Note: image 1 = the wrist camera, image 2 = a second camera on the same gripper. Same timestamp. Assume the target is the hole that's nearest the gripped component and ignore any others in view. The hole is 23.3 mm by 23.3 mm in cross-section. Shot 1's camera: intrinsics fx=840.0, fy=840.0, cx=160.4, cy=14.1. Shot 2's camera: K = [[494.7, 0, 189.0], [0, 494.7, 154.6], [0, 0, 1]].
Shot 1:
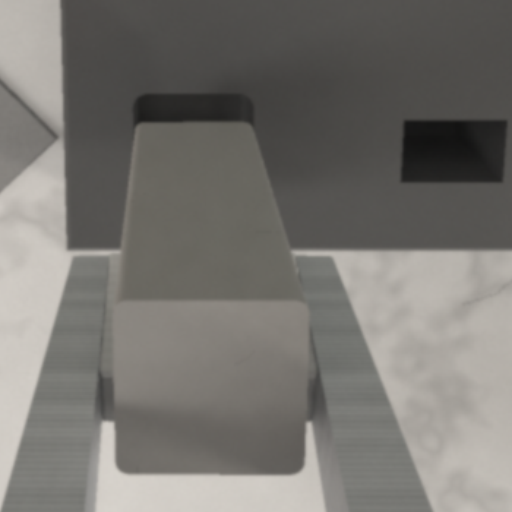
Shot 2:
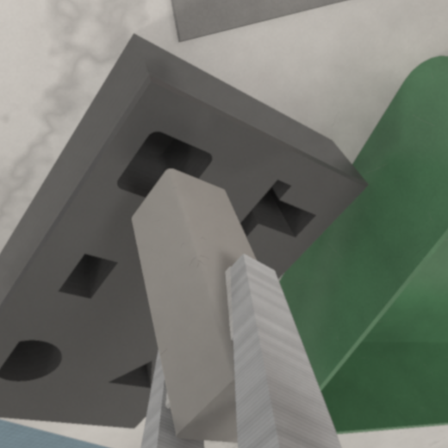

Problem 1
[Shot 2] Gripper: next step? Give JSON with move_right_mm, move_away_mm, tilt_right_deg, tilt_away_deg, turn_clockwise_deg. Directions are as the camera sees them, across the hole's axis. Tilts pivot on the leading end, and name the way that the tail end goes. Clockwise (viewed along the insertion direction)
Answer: {"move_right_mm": -0.7, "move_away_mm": -0.4, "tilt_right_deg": 0, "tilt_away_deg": 0, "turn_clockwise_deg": 0}
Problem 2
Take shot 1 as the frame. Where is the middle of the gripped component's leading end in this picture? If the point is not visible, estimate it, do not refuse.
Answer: (194, 178)
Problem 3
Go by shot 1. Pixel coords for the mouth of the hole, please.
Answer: (193, 151)
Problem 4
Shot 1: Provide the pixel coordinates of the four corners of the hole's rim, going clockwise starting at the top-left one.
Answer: (132, 93), (254, 93), (252, 207), (133, 207)
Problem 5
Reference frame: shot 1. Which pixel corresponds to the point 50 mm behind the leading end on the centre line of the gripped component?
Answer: (206, 338)
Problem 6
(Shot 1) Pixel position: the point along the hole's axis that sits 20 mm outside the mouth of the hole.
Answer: (196, 191)
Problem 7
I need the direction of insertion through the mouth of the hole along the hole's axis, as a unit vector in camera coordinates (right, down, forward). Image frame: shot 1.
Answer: [0.01, -0.18, 0.98]
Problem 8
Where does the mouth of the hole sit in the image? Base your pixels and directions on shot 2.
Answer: (165, 171)
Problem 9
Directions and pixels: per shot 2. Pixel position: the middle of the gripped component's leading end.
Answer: (178, 205)
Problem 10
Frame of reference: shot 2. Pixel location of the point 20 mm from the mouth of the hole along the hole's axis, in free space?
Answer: (179, 214)
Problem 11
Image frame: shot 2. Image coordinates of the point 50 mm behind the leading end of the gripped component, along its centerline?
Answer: (231, 367)
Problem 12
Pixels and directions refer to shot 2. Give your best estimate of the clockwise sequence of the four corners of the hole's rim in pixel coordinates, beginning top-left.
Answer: (153, 128), (216, 155), (175, 208), (113, 186)
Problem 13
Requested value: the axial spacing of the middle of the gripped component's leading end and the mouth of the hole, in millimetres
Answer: 16.0 mm
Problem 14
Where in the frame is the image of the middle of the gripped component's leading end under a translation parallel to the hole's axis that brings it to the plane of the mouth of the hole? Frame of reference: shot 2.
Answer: (167, 171)
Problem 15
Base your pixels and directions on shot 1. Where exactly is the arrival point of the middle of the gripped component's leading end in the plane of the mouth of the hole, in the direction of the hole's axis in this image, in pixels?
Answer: (191, 147)
